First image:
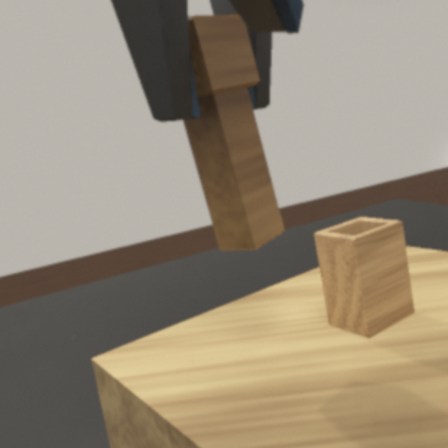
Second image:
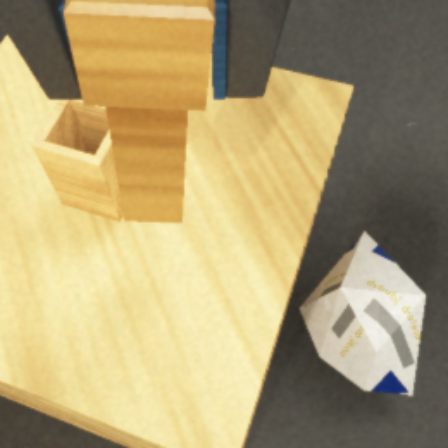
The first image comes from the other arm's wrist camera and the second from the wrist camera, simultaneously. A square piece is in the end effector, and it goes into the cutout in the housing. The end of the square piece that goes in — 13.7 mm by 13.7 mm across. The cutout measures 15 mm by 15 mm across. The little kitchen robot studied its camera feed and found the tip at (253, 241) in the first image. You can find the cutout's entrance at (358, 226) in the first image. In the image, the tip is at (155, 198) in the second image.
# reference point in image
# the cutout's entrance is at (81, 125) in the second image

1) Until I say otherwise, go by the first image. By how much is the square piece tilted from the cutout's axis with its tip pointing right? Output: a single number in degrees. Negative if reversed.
4.7

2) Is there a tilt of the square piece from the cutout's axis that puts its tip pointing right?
Yes

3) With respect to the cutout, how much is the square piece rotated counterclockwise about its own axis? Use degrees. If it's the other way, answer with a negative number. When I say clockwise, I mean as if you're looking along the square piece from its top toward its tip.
19.2

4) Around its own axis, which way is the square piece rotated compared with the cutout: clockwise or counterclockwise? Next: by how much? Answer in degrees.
Counterclockwise, 19.2 deg

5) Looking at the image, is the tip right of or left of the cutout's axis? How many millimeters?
Left, 32 mm

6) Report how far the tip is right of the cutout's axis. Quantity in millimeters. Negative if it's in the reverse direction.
-32

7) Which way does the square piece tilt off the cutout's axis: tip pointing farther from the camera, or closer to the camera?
Farther

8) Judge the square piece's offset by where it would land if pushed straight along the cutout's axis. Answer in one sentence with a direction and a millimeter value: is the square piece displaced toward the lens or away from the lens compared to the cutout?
It is displaced 2 mm toward the lens.
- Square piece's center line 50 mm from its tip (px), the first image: (208, 77)
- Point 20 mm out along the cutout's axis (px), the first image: (349, 165)
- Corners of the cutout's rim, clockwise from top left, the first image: (325, 231), (360, 219), (391, 222), (355, 235)
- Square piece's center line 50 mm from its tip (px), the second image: (147, 45)
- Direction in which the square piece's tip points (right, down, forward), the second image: [-0.03, 0.44, 0.90]
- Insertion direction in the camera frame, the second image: [0.06, 0.47, 0.88]
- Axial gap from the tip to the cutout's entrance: 2 mm
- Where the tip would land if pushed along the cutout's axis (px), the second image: (155, 202)
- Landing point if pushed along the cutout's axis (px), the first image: (254, 247)

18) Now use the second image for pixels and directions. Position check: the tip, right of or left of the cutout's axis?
Right

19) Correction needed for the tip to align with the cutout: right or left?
Left

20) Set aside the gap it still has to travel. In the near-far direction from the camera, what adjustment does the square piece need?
Move it farther from the camera.

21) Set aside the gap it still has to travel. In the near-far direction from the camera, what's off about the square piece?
It's too near the camera.
